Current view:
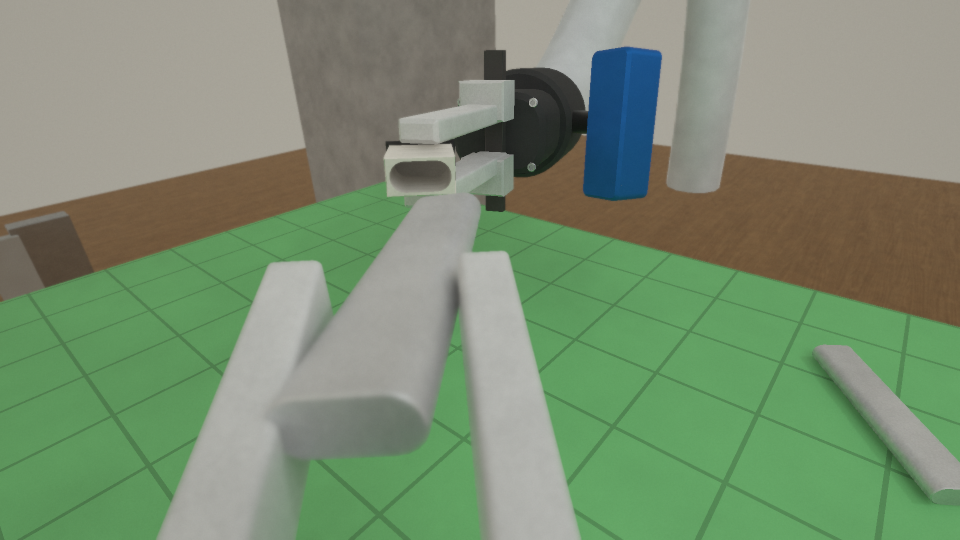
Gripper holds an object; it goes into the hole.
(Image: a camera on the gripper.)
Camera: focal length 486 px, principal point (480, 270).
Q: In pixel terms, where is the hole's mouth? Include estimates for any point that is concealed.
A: (420, 176)

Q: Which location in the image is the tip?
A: (446, 210)

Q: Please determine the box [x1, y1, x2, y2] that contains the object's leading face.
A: [414, 193, 479, 226]

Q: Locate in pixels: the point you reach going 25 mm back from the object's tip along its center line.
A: (433, 238)

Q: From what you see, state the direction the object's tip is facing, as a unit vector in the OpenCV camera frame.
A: [0.07, -0.39, 0.92]

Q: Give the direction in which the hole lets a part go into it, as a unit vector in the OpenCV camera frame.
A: [-0.10, -0.38, 0.92]

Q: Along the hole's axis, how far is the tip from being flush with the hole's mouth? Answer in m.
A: Unclear when looking along the axis: about 0.019 to 0.037 m. A look from the side would settle it.

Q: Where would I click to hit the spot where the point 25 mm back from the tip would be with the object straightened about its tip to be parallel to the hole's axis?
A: (450, 237)

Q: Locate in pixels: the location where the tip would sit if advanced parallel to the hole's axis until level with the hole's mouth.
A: (443, 186)

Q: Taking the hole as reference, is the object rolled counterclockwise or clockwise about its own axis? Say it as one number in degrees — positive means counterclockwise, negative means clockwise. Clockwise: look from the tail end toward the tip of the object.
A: +6

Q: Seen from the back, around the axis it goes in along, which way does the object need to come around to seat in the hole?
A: Clockwise

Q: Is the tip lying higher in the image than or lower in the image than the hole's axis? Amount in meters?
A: 0.004 m lower

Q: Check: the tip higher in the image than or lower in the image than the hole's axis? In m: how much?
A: 0.004 m lower

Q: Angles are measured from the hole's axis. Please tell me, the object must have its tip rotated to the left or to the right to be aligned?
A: To the left.

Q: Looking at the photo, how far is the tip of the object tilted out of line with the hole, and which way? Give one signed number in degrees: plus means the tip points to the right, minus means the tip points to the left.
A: 10°

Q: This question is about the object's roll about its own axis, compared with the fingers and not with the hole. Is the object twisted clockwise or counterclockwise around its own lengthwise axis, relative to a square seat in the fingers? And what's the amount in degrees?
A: 6° counterclockwise

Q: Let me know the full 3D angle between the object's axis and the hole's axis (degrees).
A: 10

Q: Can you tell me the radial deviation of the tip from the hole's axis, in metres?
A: 0.009
